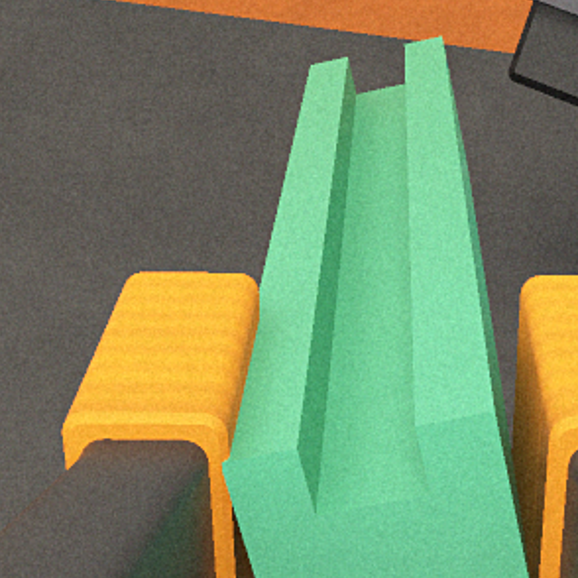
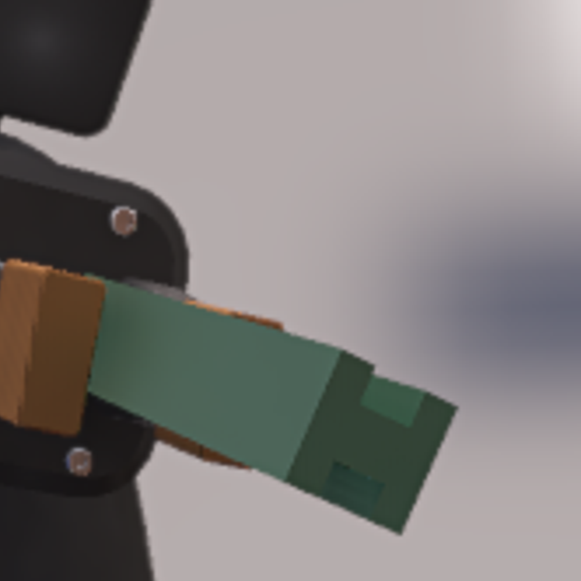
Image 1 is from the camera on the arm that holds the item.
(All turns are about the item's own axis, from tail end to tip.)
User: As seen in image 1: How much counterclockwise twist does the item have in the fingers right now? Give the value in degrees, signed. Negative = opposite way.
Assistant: 12.6

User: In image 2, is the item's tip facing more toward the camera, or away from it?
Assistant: Toward

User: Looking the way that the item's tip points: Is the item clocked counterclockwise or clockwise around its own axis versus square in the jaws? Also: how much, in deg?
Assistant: 12.6° counterclockwise
